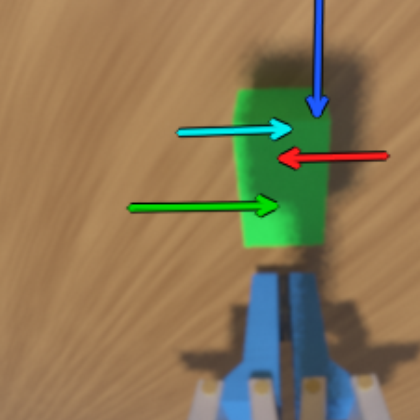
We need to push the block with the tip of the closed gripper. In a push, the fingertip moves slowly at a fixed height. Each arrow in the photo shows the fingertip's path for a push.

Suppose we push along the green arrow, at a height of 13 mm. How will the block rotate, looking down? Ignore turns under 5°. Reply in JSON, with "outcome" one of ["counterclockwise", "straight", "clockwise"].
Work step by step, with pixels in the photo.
The push goes from [131, 208] to [274, 205].
In the photo, it goes mostly right.
The center of mass is at [282, 169]. Projected to the push's height, it's at [282, 175].
The push's line passes below the center of mass.
Pushing right, below the center of mass, turns it counterclockwise.
Answer: {"outcome": "counterclockwise"}
